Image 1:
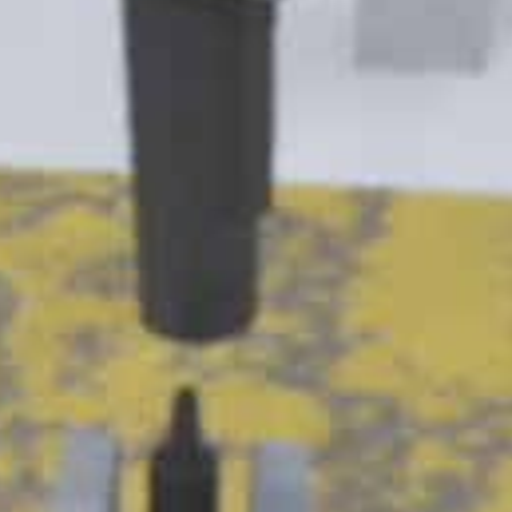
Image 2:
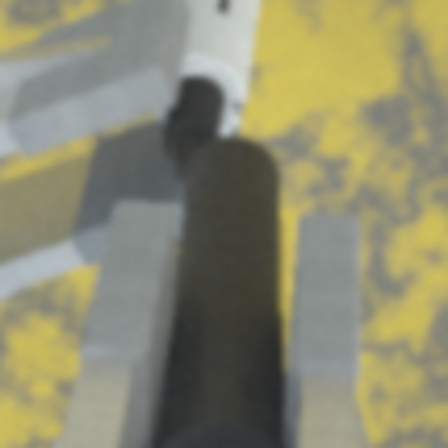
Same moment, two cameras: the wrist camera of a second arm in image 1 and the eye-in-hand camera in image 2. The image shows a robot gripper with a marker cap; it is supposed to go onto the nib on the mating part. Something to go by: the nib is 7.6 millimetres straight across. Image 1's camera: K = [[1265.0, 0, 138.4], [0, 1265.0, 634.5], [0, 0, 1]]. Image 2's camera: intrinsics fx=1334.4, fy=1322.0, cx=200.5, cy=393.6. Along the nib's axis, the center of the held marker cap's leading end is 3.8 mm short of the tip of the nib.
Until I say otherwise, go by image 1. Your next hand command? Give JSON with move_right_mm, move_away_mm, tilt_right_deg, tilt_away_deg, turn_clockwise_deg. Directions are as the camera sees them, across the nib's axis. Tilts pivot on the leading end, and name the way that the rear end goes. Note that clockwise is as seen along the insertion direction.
{"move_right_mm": -0.9, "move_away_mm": -6.4, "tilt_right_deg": 3, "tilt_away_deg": -4, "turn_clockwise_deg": 0}
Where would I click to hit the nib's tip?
(186, 392)
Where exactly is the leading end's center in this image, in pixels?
(198, 317)
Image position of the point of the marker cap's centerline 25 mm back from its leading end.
(191, 26)
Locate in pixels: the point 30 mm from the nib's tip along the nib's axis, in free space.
(195, 50)
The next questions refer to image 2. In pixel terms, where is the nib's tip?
(183, 173)
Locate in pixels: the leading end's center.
(233, 177)
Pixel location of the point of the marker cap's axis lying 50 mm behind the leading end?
(221, 432)
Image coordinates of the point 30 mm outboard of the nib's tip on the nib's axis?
(155, 320)
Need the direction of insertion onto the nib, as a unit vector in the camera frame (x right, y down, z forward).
[0.09, -0.64, 0.76]
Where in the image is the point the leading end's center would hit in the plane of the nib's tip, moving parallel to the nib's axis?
(235, 161)
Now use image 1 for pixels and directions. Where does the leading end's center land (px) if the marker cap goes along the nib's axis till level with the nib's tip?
(197, 353)
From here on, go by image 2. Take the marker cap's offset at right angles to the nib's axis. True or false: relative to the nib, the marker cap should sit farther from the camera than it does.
True
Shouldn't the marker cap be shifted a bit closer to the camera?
No
